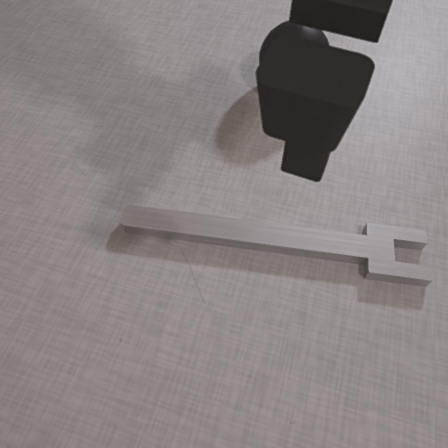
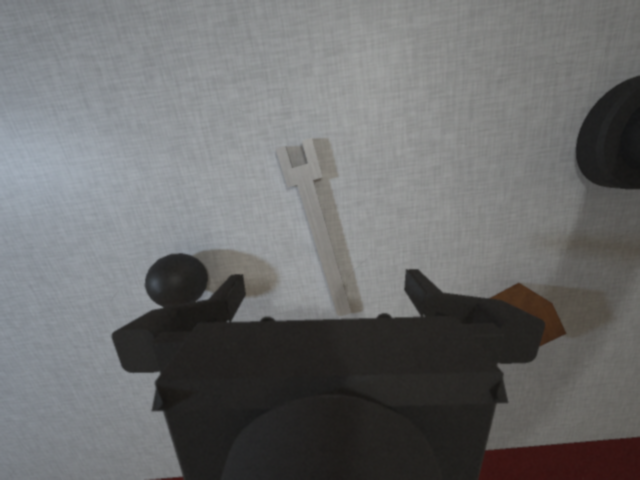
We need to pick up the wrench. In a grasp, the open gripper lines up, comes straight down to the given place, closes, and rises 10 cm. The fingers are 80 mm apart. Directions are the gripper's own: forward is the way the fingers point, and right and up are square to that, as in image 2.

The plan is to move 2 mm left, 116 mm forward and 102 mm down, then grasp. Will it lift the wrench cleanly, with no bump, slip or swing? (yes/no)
no
